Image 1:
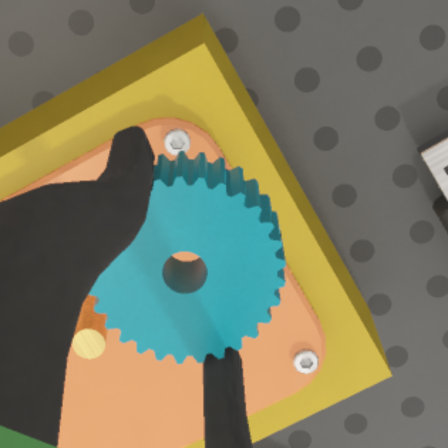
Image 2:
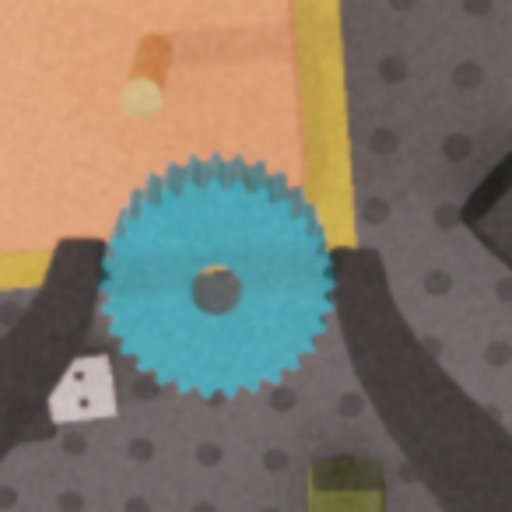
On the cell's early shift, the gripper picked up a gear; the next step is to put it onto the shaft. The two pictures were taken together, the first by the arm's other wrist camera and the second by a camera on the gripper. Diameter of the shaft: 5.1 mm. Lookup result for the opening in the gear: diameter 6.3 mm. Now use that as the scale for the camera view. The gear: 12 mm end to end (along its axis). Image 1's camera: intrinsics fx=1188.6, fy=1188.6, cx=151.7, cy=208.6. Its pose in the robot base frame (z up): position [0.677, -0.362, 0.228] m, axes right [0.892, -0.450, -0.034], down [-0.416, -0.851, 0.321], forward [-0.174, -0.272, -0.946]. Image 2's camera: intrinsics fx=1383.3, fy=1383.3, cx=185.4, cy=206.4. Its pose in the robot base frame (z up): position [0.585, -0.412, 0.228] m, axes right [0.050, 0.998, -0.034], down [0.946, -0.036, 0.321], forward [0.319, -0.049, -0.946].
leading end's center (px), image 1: (186, 241)
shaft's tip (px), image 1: (88, 344)
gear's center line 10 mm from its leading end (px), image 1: (185, 266)
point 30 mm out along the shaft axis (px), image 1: (69, 442)
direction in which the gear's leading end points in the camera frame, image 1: [0.05, -0.33, 0.94]
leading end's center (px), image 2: (217, 256)
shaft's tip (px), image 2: (141, 98)
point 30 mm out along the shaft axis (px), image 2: (122, 170)
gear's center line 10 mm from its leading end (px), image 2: (216, 284)
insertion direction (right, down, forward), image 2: [0.03, -0.32, 0.95]
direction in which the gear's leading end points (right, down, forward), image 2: [0.03, -0.31, 0.95]
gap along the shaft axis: 0.3 mm
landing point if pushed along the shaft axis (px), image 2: (217, 255)
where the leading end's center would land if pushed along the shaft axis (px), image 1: (186, 240)
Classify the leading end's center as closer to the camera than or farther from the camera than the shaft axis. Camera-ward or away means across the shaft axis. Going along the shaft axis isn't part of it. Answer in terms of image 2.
farther
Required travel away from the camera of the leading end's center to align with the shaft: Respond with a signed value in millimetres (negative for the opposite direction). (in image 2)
-19.3
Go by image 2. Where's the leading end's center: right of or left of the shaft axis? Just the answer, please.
right
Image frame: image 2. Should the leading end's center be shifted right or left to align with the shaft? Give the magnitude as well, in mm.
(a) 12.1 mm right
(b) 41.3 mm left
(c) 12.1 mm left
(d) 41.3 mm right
c
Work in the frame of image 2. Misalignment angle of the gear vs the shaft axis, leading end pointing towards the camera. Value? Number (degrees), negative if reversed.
-1
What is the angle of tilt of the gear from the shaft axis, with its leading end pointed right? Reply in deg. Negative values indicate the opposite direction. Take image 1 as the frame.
1
